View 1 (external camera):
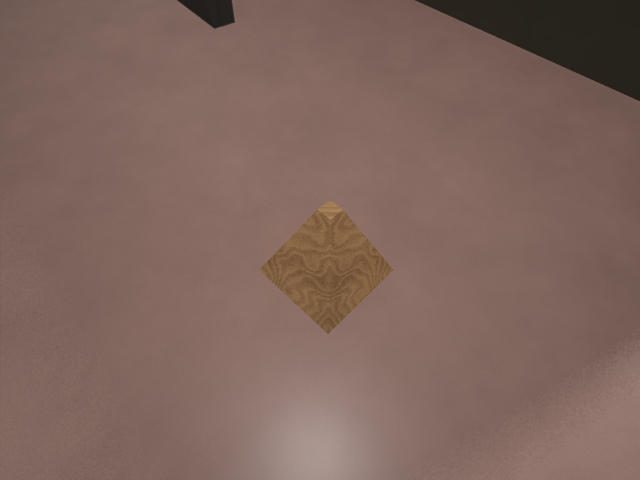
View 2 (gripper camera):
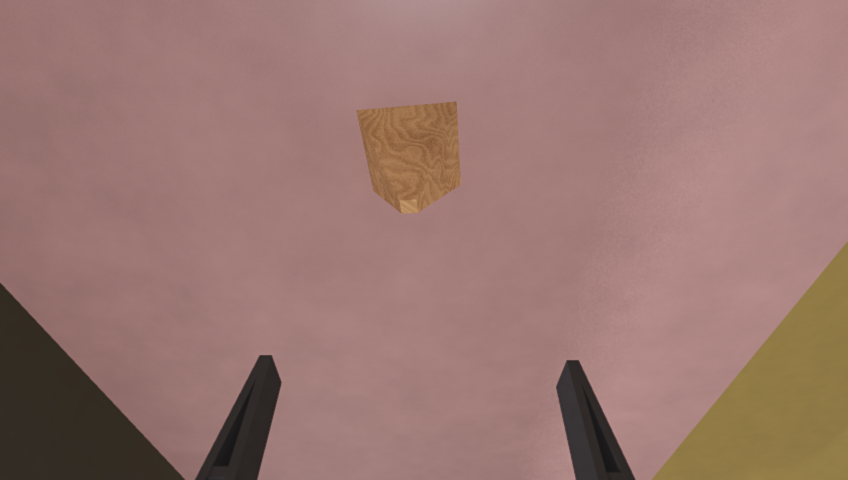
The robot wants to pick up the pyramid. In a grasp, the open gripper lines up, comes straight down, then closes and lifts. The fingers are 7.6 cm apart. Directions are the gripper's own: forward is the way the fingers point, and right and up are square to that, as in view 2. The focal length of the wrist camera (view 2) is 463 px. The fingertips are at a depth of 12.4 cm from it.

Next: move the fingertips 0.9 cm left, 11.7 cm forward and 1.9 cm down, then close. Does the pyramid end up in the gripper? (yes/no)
yes

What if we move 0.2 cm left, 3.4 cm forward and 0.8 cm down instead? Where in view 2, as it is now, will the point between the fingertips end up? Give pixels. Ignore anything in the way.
(413, 294)

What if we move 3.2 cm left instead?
(298, 369)

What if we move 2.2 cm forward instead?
(420, 306)

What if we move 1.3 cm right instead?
(468, 372)

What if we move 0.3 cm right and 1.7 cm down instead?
(427, 403)

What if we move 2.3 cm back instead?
(417, 461)
